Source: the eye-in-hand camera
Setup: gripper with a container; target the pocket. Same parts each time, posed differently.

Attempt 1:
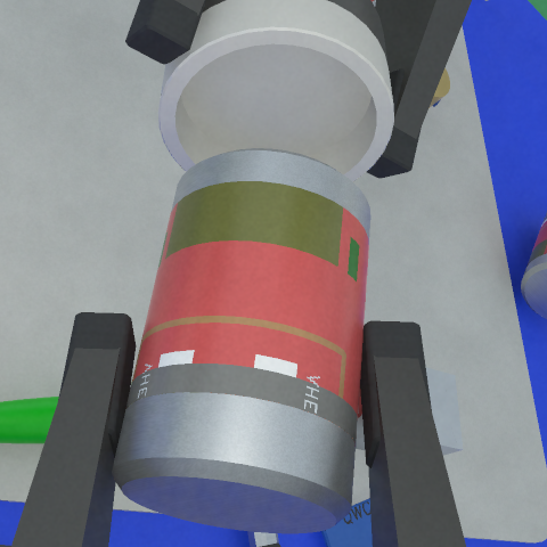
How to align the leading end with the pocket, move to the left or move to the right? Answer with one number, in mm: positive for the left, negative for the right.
-0.3
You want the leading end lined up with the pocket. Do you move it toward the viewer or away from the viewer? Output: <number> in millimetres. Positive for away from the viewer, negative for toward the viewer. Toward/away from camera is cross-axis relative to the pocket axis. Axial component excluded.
-5.7

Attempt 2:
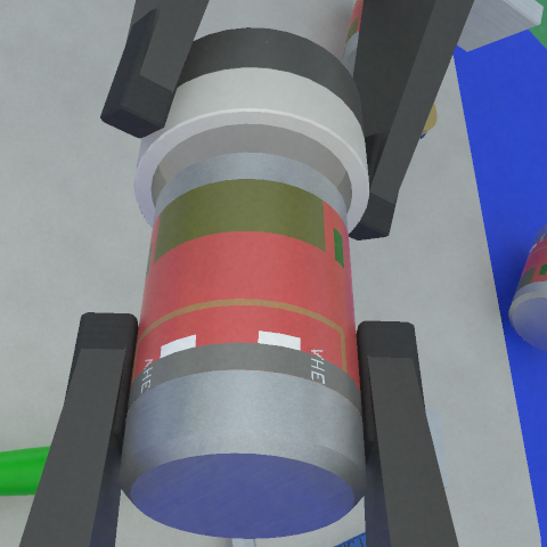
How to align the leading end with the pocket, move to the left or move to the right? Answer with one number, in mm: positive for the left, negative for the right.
0.0
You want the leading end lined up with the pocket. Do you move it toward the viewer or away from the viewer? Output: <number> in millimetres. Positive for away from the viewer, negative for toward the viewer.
0.0

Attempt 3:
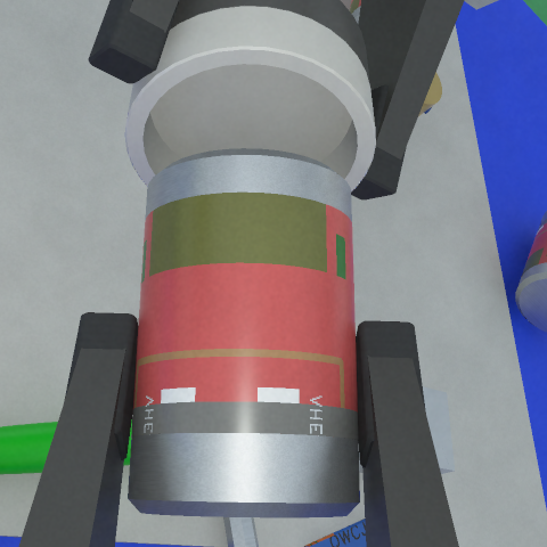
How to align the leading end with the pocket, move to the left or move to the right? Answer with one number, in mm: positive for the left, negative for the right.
0.1
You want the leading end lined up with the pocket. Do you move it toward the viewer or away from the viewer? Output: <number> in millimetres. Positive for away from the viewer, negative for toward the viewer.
-3.0

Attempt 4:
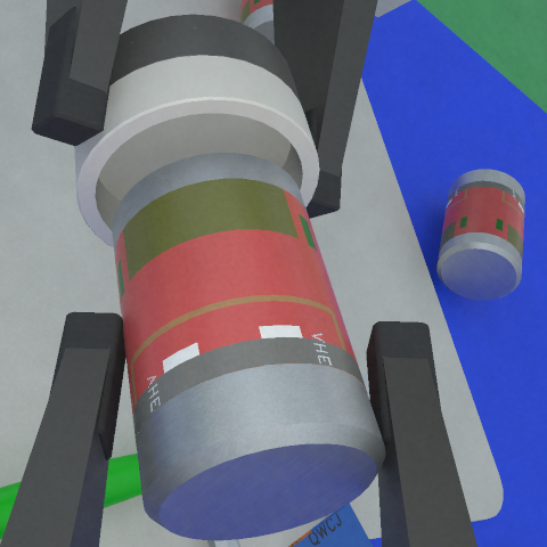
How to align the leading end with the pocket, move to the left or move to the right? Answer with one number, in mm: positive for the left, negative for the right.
0.4
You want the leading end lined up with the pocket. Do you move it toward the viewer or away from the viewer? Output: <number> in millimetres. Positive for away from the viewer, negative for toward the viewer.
-4.9

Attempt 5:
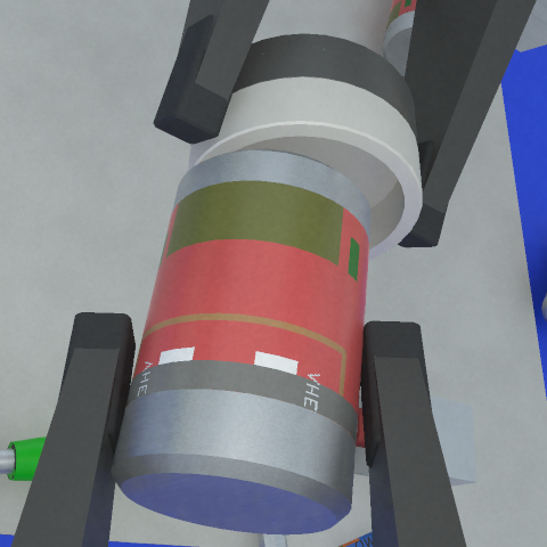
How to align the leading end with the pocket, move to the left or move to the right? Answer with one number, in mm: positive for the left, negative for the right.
-5.4
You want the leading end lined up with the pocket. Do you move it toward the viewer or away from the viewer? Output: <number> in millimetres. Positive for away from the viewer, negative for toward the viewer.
3.6

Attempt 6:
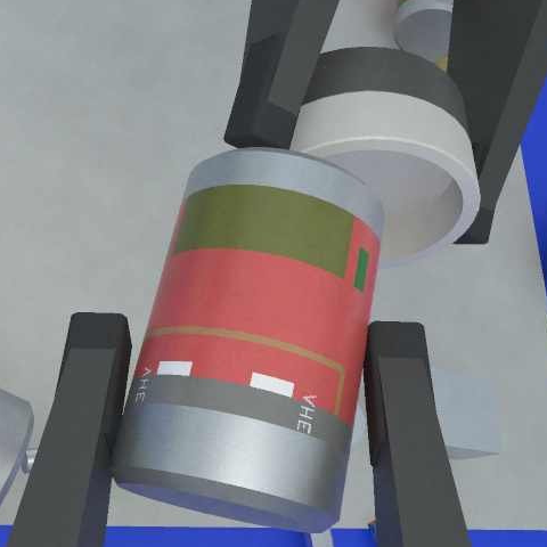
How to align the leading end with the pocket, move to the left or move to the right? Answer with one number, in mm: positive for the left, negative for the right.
-14.7
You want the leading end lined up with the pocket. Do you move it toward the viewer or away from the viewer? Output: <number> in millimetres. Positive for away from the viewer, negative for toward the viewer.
14.9

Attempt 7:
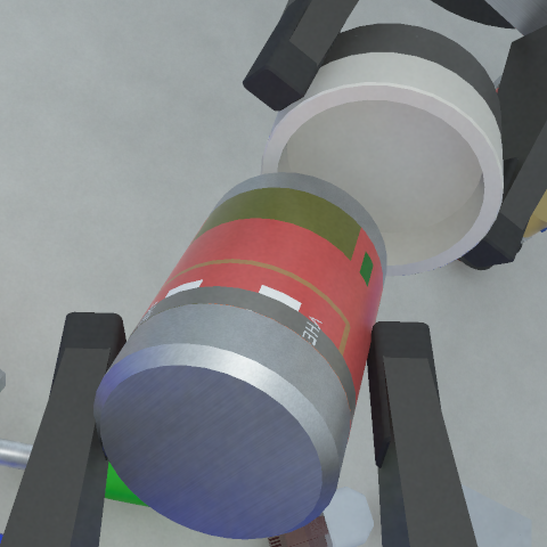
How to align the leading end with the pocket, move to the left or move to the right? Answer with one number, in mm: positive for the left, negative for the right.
-12.8
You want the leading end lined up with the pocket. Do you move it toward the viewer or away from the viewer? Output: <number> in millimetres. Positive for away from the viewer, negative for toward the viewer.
-14.7
